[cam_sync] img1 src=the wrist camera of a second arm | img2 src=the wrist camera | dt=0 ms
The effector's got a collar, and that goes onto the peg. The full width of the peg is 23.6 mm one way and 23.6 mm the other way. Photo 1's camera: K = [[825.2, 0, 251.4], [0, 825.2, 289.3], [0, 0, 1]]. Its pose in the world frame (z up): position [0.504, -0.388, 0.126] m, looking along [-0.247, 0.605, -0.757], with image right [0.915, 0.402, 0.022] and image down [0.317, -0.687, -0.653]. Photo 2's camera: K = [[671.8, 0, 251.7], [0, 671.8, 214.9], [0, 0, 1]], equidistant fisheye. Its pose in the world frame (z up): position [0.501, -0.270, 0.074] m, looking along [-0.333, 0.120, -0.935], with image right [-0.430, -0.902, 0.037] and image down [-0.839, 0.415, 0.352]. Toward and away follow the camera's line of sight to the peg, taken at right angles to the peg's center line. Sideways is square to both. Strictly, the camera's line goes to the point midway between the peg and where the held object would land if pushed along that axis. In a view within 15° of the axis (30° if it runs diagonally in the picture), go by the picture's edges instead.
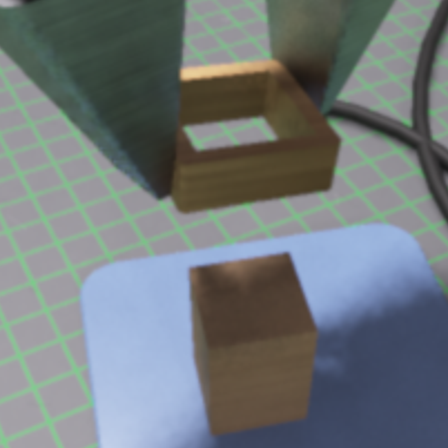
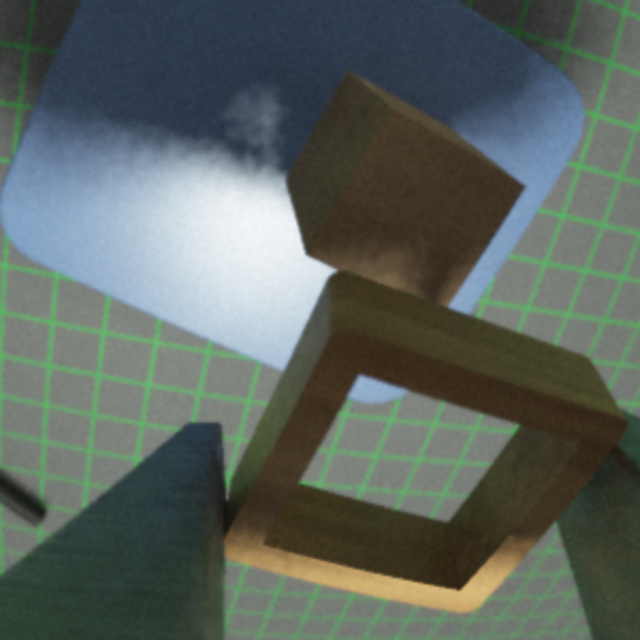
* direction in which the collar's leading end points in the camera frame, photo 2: [0.09, -0.37, 0.93]
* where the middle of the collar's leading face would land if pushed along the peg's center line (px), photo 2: [365, 317]
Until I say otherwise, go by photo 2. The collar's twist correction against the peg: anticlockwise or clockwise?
The twist correction is clockwise.
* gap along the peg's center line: 26.6 mm
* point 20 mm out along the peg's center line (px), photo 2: [464, 284]
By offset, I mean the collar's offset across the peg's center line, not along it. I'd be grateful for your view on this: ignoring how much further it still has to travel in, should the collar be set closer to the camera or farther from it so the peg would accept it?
closer
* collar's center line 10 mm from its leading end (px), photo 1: [234, 113]
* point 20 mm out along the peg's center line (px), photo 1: [253, 233]
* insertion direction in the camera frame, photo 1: [-0.02, 0.65, 0.76]
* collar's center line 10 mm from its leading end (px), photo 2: [417, 492]
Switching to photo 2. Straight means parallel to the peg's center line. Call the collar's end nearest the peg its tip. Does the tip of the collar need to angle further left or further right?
Further left
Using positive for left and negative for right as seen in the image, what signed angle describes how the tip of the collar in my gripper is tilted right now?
-6.6°
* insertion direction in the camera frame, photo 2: [-0.04, -0.35, 0.94]
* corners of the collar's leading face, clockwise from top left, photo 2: [332, 264], [596, 358], [458, 546], [227, 485]
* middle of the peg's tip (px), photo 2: [418, 220]
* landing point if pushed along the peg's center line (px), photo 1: [230, 245]
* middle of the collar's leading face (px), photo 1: [230, 155]
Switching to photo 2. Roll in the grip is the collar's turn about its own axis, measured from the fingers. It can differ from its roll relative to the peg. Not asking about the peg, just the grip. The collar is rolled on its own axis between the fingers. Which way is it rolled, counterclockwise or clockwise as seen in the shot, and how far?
Clockwise, 20.8°
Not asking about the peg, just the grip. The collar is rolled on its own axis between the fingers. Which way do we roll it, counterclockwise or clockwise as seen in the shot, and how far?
Counterclockwise, 20.8°
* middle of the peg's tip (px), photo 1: [251, 298]
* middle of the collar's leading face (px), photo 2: [407, 430]
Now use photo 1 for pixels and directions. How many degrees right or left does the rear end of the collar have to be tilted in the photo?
4.7° left.
